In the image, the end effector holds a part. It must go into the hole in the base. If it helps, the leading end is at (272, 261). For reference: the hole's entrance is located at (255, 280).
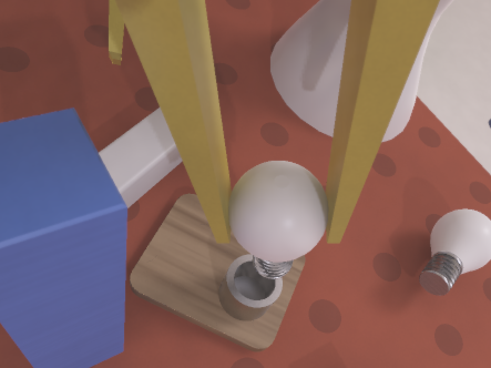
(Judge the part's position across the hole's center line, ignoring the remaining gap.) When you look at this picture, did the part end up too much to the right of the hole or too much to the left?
right
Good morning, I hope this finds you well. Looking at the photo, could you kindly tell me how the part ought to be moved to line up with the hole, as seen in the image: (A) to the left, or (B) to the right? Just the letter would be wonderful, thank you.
A
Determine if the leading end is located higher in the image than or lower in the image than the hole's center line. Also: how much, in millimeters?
4.3 mm higher
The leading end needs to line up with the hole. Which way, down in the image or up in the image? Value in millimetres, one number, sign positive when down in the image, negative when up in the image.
4.3
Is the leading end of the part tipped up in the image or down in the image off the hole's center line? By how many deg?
1 degree down
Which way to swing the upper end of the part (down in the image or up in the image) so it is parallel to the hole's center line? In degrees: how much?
1 degree down
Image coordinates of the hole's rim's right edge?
(275, 282)
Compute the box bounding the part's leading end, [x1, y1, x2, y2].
[253, 244, 291, 279]
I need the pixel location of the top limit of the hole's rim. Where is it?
(255, 260)
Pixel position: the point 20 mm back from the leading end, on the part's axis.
(276, 231)
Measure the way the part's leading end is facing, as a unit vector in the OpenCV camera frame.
[-0.07, 0.45, 0.89]
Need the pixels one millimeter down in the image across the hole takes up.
2.6
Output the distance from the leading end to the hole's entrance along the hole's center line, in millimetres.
7.6
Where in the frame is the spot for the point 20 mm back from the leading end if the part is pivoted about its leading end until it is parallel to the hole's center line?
(291, 234)
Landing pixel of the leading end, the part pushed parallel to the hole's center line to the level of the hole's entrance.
(266, 270)
